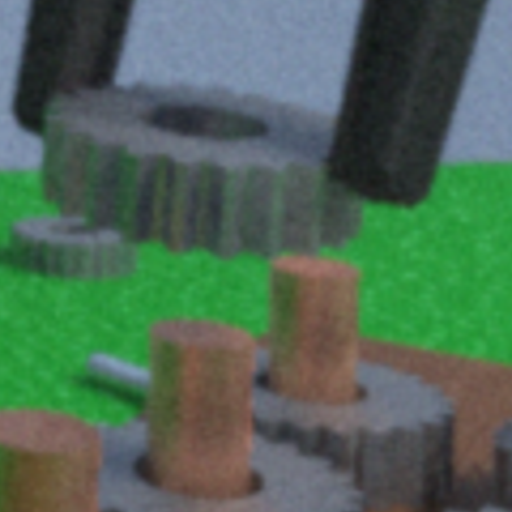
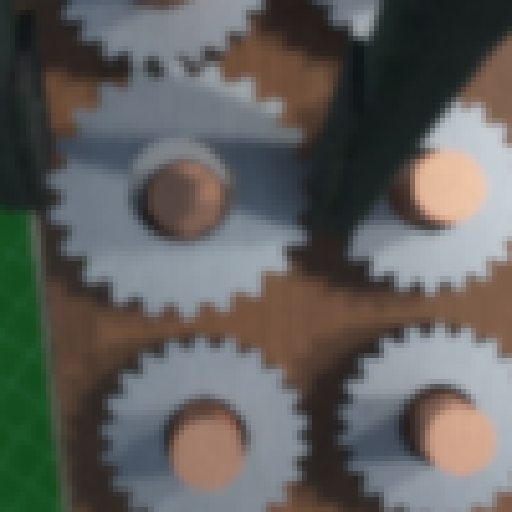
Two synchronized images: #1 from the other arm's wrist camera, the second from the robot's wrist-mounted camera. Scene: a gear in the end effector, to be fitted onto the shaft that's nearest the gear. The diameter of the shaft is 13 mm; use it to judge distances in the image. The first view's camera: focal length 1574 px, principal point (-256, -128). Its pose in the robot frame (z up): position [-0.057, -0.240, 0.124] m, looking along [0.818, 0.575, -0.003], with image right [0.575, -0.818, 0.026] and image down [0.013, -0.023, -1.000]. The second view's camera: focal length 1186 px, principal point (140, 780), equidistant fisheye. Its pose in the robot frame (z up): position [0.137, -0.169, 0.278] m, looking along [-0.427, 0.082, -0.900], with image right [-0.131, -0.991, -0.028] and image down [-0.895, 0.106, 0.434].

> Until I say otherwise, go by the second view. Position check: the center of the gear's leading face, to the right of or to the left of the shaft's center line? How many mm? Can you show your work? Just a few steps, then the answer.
Leading end at (176, 188), shaft at (185, 198)
Gap along the axis ≈ 16.4 mm
Pushed straight on, it lands at (175, 192)
Its miss has a component of 9.1 px left
Scale that way ≈ 5.81 px/mm
Offset = 9.1 / 5.81 = 1.6 mm
Answer: left, 1.6 mm
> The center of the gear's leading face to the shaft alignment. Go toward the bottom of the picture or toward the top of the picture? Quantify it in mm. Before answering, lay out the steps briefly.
Leading end at (176, 188), shaft at (185, 198)
Gap along the axis ≈ 16.4 mm
Pushed straight on, it lands at (175, 192)
Its miss has a component of 5.6 px toward the top of the picture
Scale that way ≈ 5.58 px/mm
Offset = 5.6 / 5.58 = 1.0 mm
Answer: down, 1.0 mm
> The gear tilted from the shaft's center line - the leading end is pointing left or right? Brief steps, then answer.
Leading end at (176, 188)
10 mm back along its center line: (181, 189)
If it were straight, that would be at (176, 184)
The difference has a component of 5.9 px right
At about 6.64 px/mm, that's 5.9 / 6.64 = 0.9 mm
Its back end leans asin(0.9 / 10) = 5° that way, so its leading end points left
Answer: left
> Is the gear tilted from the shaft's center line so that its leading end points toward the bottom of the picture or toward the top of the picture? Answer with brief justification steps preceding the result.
Leading end at (176, 188)
10 mm back along its center line: (181, 189)
If it were straight, that would be at (176, 184)
The difference has a component of 5.1 px toward the bottom of the picture
At about 6.36 px/mm, that's 5.1 / 6.36 = 0.8 mm
Its back end leans asin(0.8 / 10) = 5° that way, so its leading end points toward the top of the picture
Answer: up
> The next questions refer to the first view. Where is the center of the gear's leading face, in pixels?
(196, 204)
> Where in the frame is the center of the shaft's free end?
(201, 333)
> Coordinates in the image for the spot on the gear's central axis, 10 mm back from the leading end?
(202, 129)
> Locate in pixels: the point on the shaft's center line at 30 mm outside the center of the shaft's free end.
(207, 102)
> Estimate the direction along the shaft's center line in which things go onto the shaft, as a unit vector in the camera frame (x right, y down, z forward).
[-0.03, 1.00, 0.00]
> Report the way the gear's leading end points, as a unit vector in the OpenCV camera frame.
[-0.04, 0.99, 0.12]
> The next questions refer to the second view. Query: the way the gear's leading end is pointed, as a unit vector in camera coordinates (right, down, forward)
[-0.06, -0.50, 0.86]
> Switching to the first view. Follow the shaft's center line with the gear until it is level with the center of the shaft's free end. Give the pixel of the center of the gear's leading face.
(193, 329)
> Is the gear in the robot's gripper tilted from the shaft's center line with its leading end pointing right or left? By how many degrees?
left, 3°
